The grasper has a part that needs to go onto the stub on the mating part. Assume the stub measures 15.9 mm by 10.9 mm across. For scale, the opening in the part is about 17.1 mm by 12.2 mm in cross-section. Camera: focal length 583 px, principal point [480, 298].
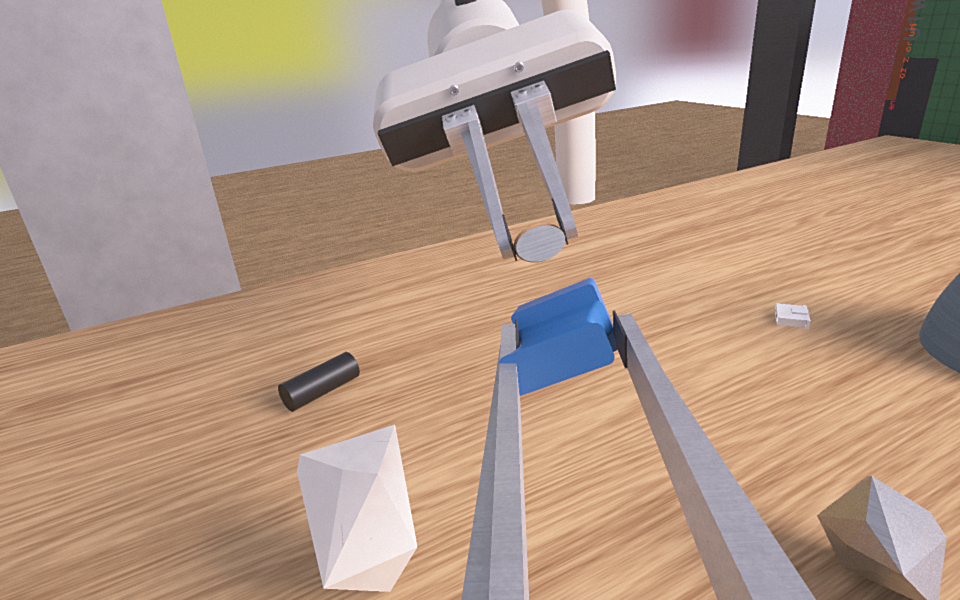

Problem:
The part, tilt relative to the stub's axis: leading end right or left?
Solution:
Right
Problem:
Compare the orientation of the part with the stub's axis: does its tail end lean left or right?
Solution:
Left
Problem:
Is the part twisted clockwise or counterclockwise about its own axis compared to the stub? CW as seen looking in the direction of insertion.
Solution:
Counterclockwise
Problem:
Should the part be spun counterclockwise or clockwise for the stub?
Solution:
Clockwise
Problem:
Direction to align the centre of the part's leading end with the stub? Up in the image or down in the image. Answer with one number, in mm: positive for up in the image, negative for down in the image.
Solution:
24.5
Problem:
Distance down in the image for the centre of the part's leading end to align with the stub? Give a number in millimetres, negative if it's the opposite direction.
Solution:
-24.5
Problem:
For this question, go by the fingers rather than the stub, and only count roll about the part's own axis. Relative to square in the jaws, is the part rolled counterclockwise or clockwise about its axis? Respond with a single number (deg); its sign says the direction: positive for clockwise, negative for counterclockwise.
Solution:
-18
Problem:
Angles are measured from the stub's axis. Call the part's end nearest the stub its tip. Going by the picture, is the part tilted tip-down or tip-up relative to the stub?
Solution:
tip-up
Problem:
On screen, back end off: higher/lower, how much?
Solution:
Lower, 4°
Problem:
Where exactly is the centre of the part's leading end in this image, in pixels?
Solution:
[566, 322]
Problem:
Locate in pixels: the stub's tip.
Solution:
[540, 243]
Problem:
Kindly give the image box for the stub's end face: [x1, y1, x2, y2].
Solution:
[516, 225, 565, 261]
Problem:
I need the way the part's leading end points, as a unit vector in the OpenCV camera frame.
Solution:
[0.20, -0.17, 0.96]
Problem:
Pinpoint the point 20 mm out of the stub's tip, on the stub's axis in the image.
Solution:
[542, 244]
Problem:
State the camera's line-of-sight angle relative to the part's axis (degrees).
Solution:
13°
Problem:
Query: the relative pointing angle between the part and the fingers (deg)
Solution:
15°
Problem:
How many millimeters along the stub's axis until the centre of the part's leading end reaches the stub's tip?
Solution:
Unclear from nearly end-on: about 0 to 15 mm. A look from the side would help.
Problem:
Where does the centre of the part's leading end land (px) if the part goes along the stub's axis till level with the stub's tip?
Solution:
[565, 320]
